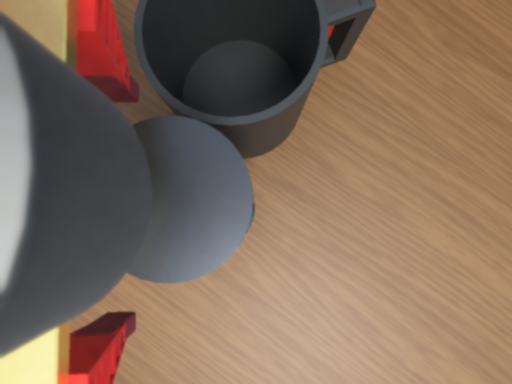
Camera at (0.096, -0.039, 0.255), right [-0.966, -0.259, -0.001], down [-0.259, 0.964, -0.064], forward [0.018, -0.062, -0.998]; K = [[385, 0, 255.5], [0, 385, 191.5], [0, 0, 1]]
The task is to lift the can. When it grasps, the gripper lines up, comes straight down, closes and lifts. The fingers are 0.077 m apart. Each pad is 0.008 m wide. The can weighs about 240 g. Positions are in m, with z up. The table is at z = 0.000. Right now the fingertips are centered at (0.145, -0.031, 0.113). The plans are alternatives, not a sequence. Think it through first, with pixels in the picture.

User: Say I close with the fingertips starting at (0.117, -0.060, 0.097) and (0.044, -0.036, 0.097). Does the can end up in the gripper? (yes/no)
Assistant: Open fingertips: (222, 154) and (379, 257)
Their height above the table: 0.097 m
Way in: a finger hits the can at (186, 136).
Answer: no

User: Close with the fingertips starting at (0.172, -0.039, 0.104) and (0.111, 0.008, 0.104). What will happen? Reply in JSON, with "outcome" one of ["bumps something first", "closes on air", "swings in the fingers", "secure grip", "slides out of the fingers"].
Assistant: Open fingertips: (71, 167) and (187, 325)
Their height above the table: 0.104 m
Way in: clear.
The fingers overlap it by 0.030 m from their tips.
They meet a corner or a slope.
That's too steep for friction to hold.
Answer: {"outcome": "slides out of the fingers"}

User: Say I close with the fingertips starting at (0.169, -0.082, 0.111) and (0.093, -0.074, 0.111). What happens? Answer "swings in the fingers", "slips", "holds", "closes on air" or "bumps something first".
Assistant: Open fingertips: (102, 59) and (290, 131)
Their height above the table: 0.111 m
Way in: clear.
Between the pads: nothing. They close 0.009 m to the side of it.
Answer: closes on air
